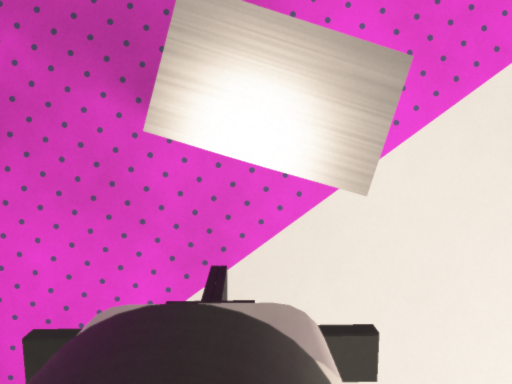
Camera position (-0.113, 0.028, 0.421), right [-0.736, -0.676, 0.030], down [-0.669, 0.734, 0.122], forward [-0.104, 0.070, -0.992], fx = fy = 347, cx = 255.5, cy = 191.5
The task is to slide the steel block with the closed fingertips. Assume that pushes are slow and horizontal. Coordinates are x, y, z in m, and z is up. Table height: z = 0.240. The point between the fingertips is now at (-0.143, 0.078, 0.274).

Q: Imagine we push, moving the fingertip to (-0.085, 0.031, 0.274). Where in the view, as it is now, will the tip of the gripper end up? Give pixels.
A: (191, 110)

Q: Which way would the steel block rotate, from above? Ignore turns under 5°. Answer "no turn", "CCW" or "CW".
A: CW
